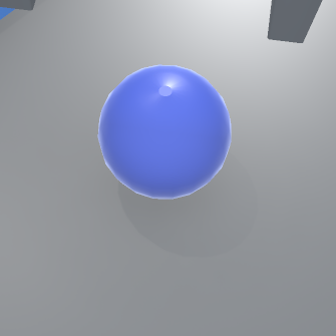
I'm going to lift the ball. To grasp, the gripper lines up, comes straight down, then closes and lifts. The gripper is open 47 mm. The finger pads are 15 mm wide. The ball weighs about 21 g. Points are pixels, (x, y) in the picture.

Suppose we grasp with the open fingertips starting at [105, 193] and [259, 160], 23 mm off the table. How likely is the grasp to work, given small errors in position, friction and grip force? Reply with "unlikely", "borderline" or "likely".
borderline
